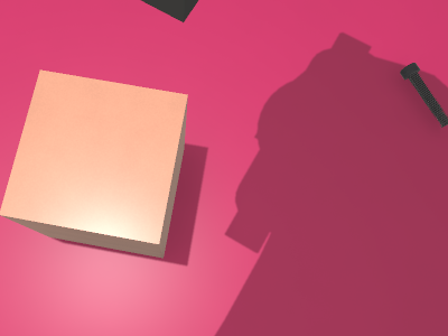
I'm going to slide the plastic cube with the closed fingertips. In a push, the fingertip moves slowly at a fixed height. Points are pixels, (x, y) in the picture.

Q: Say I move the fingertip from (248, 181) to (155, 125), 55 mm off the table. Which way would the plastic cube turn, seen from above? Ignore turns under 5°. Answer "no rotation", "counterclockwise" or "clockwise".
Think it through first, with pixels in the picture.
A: In the picture, it goes mostly left.
The center of mass is at (109, 175). Projected to the push's height, it's at (100, 159).
The push's line passes above the center of mass.
Pushing left, above the center of mass, turns it counterclockwise.
Answer: counterclockwise
